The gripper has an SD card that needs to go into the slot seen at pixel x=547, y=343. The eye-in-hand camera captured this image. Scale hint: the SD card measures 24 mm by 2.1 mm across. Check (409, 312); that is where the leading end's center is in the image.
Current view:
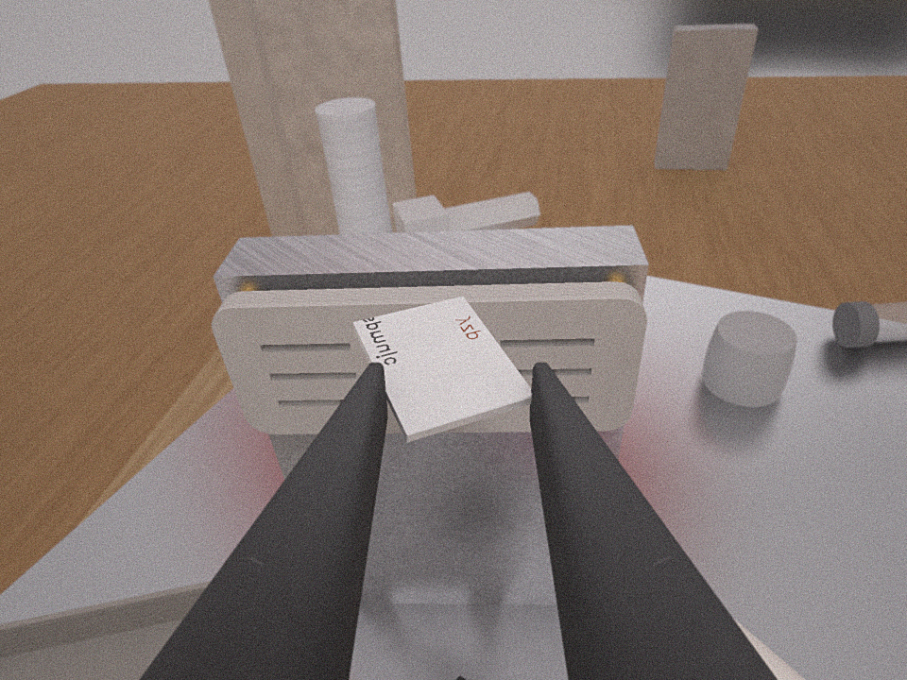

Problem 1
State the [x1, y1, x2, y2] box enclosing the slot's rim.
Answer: [500, 338, 594, 347]
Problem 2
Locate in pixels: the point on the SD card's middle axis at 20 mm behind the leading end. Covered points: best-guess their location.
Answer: (446, 373)
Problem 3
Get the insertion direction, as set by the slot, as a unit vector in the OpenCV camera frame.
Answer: [0.04, -0.61, 0.79]
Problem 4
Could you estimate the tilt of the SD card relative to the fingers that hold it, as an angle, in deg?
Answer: 24 degrees
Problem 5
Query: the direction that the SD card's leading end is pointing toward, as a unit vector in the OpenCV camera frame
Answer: [-0.40, -0.60, 0.69]
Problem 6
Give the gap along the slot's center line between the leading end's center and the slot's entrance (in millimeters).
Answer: 23.0 mm
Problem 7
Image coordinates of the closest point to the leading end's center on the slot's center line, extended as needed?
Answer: (554, 404)
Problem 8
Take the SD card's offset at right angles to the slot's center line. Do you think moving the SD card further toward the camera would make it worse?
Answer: Yes
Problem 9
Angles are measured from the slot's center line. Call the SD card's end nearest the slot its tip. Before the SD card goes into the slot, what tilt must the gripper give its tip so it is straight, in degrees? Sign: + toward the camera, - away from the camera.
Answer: -4°
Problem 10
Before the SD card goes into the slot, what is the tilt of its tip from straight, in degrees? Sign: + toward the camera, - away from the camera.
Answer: +4°
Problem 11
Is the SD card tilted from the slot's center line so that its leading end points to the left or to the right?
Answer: Left
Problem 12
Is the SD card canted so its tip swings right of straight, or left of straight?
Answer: Left
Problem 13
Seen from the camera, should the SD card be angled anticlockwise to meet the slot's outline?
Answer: Yes
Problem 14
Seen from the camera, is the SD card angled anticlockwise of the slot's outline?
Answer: No
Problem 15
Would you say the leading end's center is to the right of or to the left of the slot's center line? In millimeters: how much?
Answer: Left, 31.7 mm
